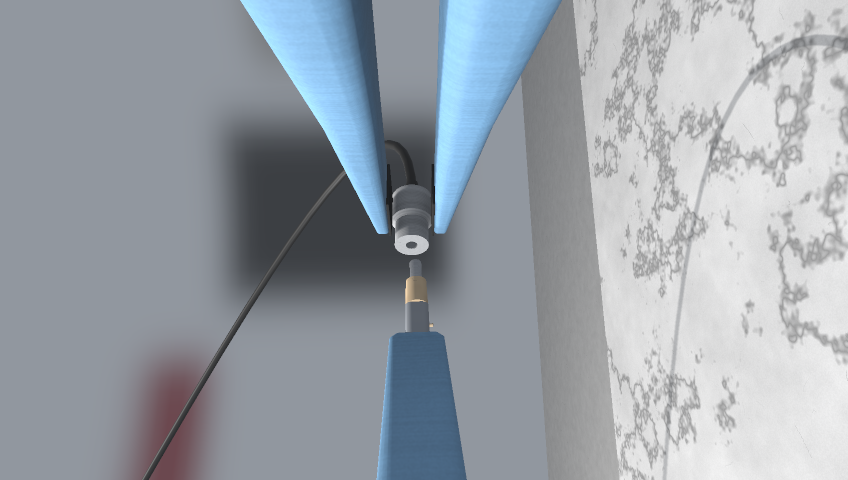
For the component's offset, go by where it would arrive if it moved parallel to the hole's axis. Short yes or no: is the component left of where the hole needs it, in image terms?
No
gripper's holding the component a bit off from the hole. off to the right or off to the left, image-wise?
to the right
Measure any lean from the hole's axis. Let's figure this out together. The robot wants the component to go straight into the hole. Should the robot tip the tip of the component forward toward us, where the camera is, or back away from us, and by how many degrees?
Forward toward us, 3 degrees.
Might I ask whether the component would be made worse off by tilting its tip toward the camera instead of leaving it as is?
No
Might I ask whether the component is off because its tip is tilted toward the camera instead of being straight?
No
